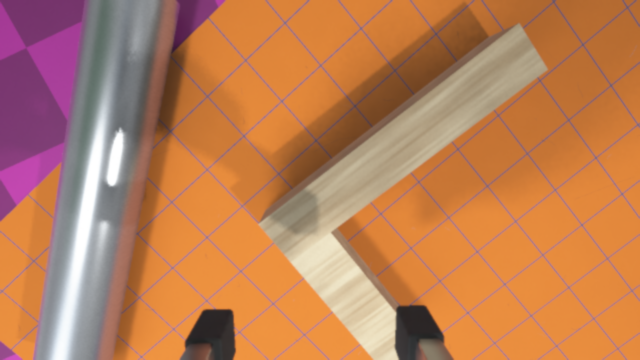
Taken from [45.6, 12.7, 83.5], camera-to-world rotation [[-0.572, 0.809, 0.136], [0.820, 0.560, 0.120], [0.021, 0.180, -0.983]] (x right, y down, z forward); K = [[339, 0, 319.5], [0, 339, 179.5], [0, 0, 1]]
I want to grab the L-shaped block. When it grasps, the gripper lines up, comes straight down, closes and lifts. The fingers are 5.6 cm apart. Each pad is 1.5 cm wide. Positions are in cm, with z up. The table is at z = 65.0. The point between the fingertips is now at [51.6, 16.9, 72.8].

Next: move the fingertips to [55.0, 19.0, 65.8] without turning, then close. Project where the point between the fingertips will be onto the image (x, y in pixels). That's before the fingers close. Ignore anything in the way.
[311, 317]

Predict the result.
A finger hits the L-shaped block on the way in.

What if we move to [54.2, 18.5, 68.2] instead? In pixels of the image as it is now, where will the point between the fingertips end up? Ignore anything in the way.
[311, 328]

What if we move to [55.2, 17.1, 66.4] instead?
[280, 310]

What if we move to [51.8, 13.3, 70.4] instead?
[238, 253]
